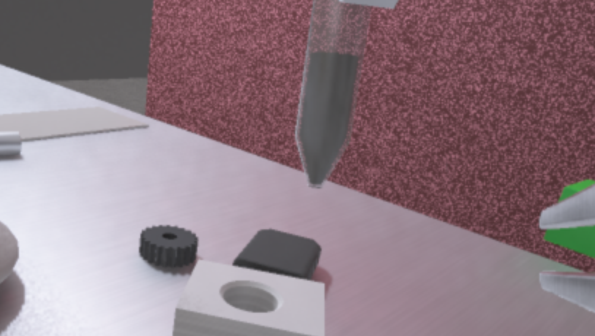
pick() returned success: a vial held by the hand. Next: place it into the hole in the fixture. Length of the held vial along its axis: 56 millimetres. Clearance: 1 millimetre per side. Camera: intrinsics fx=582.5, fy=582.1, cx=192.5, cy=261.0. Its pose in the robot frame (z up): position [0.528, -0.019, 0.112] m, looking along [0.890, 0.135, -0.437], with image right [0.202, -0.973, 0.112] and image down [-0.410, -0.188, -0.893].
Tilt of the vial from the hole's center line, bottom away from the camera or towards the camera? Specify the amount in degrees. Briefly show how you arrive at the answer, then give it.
If it were straight, the vial would be seen about 73° from end-on
It's seen about 84° from end-on
Its upper end leans 84 - 73 = 11° away from the camera, so its bottom points towards the camera
Final answer: towards, 11°
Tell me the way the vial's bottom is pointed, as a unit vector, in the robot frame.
[-0.20, -0.06, -0.98]
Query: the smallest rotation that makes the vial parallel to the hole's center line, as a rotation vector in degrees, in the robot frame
[3, -11, 0]
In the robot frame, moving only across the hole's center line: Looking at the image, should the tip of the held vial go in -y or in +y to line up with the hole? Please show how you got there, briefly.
Move right ≈ -10.8 mm, along [-0.01, -1.00, 0.00]
Move away from the camera ≈ -3.0 mm, along [1.00, -0.01, 0.00]
y: -10.8 × -1.0 + -3.0 × -0.01 = 10.8 mm
Final answer: +y
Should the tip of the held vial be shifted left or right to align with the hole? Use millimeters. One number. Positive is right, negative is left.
-10.8
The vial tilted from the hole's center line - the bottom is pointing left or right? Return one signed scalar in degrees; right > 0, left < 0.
3
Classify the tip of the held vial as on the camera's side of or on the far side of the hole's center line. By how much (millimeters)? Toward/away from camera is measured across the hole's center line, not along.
far side, 3.0 mm
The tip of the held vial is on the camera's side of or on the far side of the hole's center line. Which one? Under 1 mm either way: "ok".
far side
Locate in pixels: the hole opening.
[251, 295]
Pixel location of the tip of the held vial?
[315, 187]
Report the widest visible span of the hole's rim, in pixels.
56 px
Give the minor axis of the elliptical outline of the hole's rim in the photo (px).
26 px
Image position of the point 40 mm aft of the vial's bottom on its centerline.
[340, 17]
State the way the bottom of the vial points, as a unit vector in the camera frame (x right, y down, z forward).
[-0.09, 0.96, 0.25]
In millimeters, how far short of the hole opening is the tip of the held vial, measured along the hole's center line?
32.4 mm
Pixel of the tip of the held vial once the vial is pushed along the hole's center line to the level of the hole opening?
[291, 298]
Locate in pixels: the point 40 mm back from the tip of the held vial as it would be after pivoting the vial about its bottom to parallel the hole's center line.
[351, 16]
